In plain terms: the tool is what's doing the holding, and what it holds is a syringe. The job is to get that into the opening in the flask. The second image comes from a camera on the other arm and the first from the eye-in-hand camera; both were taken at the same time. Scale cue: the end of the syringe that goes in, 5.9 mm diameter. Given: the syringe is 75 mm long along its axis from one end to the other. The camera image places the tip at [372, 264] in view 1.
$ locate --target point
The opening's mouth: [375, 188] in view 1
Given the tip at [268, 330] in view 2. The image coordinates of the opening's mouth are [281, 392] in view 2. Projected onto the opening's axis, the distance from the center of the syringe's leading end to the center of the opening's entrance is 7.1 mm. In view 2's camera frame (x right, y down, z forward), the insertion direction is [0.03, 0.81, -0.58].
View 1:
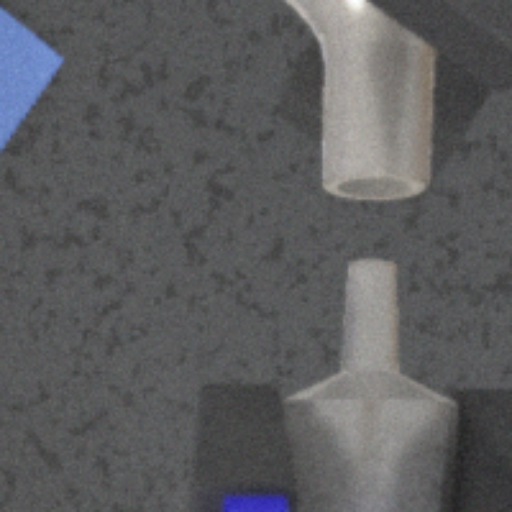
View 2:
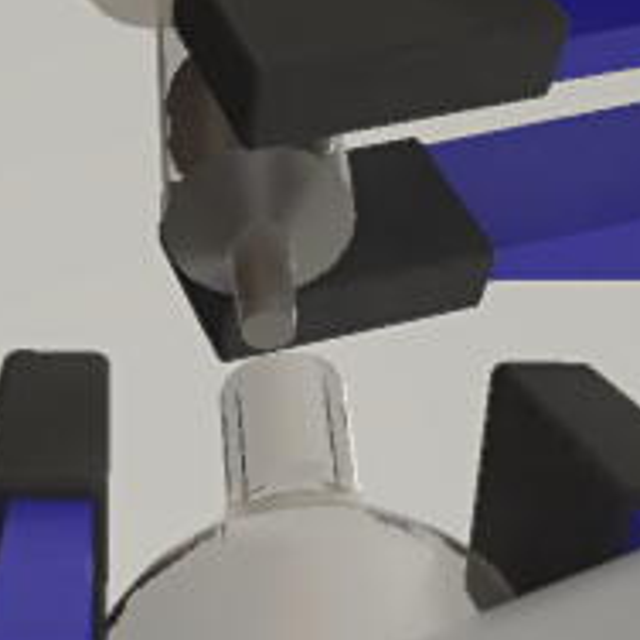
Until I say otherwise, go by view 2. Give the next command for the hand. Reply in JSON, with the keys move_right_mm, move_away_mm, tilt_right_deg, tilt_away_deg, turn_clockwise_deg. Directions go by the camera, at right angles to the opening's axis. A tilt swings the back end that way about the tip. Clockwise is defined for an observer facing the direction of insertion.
{"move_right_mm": 0.6, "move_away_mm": 0.1, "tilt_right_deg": 0, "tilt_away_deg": 0, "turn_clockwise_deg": 0}

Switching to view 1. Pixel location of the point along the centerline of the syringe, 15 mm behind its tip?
[368, 417]

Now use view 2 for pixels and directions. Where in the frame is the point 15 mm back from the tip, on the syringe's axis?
[257, 214]

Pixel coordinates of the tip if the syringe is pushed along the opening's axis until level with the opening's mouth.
[274, 392]

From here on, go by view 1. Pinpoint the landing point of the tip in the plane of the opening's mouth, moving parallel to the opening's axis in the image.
[374, 189]

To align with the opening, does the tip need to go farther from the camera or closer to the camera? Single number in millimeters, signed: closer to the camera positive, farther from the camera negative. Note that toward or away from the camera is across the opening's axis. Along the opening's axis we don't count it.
0.6
